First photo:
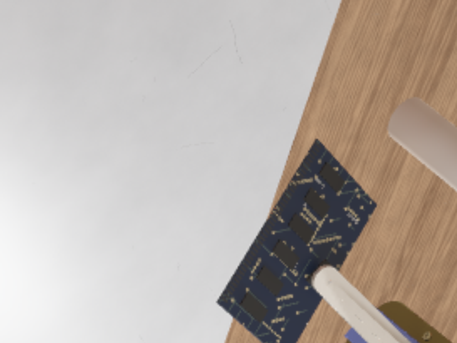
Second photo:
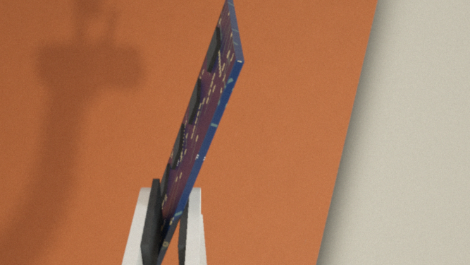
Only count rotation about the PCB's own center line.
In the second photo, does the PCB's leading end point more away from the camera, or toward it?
Away
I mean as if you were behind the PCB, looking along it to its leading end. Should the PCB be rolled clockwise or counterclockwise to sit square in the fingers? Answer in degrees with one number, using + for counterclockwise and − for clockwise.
20
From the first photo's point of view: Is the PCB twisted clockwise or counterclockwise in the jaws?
Counterclockwise
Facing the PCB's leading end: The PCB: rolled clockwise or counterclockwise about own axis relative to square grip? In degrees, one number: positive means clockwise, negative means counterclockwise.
-20
